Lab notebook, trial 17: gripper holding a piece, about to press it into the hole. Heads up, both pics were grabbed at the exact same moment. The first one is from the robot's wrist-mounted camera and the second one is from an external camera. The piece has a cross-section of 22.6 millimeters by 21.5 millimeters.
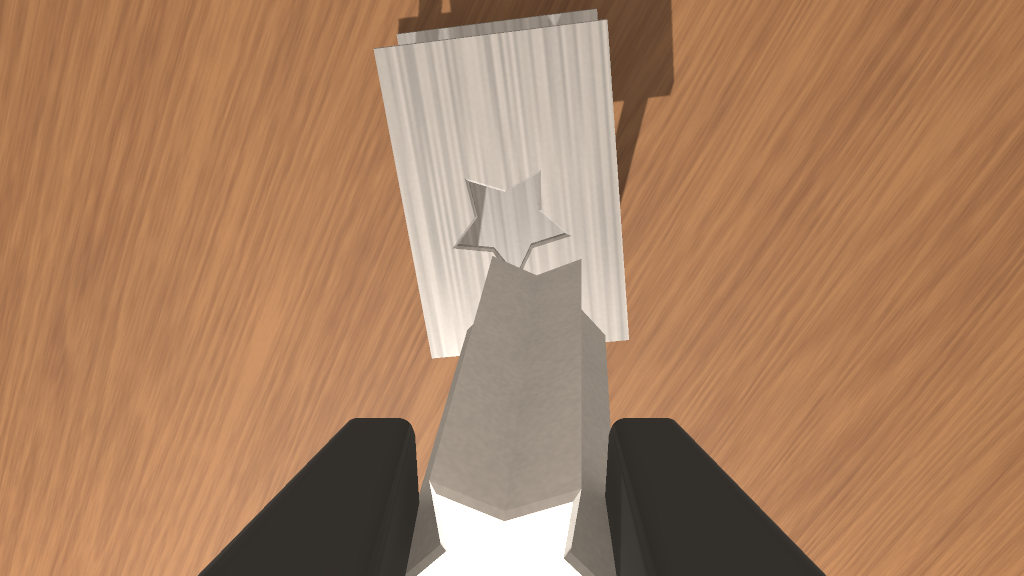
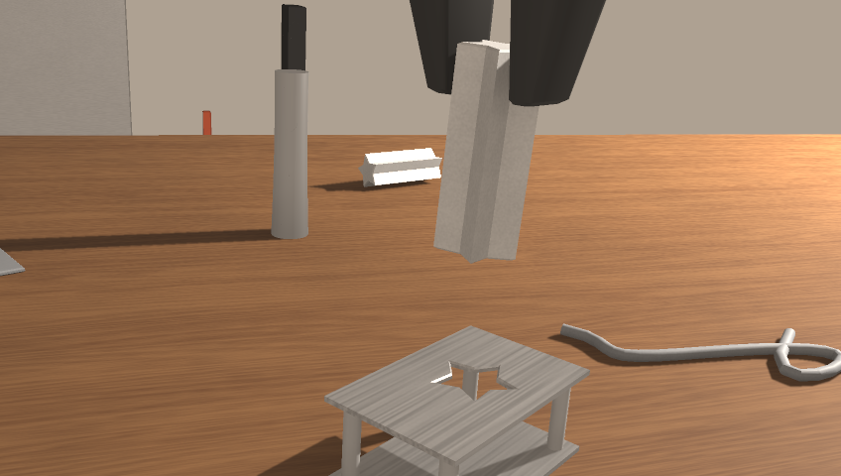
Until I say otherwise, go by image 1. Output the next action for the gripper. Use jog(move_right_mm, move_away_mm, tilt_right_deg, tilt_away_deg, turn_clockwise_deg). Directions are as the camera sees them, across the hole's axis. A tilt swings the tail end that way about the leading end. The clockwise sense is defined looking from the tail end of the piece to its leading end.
jog(-5.6, -1.7, 3, -1, -7)
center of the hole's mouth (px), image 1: [509, 223]
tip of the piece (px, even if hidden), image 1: [536, 310]
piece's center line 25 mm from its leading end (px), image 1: [526, 393]
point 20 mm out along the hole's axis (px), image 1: [505, 260]
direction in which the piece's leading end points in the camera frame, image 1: [0.08, -0.42, 0.91]
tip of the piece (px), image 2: [475, 250]
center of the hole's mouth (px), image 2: [474, 378]
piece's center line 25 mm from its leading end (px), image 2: [487, 163]
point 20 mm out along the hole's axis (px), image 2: [480, 314]
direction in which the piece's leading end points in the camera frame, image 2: [-0.10, 0.94, 0.34]
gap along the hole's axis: 36.7 mm
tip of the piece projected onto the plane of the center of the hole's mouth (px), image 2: [465, 369]
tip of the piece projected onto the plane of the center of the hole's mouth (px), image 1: [536, 233]
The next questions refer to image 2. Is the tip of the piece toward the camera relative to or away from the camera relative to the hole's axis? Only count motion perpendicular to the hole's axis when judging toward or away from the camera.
away
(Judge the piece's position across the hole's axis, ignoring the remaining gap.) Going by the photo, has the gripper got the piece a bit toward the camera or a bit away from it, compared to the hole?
A bit away from the camera, 5.1 mm.
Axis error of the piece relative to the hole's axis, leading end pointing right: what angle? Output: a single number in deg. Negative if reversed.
-3
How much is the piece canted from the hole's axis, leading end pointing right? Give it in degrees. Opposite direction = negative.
-3
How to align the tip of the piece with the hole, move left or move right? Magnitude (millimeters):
3.0 mm right
